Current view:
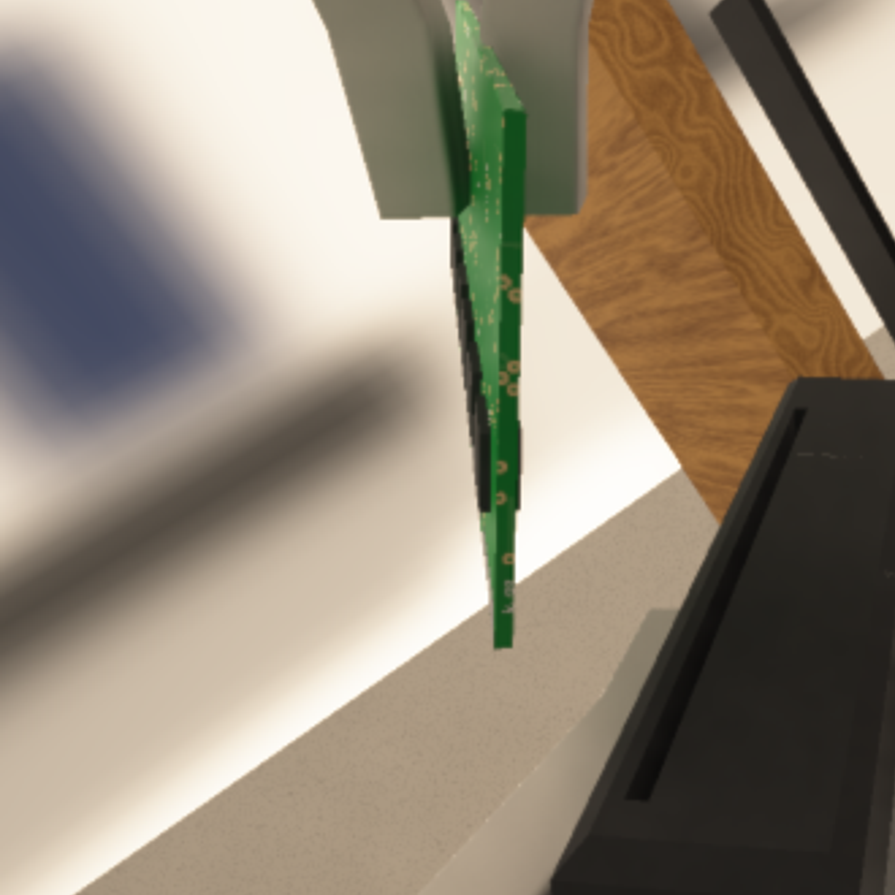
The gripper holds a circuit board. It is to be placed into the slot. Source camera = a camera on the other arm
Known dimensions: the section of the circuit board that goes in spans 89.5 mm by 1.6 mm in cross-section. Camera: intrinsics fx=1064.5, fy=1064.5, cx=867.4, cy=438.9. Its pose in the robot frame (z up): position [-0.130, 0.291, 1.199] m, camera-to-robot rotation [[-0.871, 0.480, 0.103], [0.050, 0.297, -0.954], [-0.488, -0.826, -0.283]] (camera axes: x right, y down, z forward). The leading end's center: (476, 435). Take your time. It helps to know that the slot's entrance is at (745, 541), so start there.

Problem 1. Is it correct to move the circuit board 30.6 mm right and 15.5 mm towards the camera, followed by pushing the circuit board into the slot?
Not yet. Tilt the circuit board's tail end 8° left and 3° away from the camera, pivoting on its leading end. Twist it 27° clockwise, as seen from its tail end. Then make that move, and slide it straight in.

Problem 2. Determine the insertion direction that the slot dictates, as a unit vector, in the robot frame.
[0.48, -0.10, -0.87]

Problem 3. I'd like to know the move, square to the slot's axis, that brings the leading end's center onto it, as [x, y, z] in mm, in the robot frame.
[-28.5, 8.7, -16.9]

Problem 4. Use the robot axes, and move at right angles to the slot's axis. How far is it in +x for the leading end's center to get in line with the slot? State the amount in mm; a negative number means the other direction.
-28.5

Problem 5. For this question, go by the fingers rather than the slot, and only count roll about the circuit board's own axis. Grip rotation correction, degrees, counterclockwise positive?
-12°

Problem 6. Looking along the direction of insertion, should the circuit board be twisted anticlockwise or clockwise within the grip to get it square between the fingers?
clockwise
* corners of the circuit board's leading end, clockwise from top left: (456, 319), (467, 319), (510, 634), (492, 636)
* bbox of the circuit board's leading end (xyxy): [456, 319, 510, 636]
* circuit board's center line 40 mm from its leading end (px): (479, 102)
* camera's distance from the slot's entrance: 13.1 cm
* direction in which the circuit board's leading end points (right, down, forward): [-0.16, 0.90, 0.40]
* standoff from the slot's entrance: 11.0 mm
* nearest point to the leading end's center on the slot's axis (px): (741, 459)
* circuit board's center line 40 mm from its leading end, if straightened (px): (425, 97)
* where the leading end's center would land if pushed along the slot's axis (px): (488, 514)
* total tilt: 9°
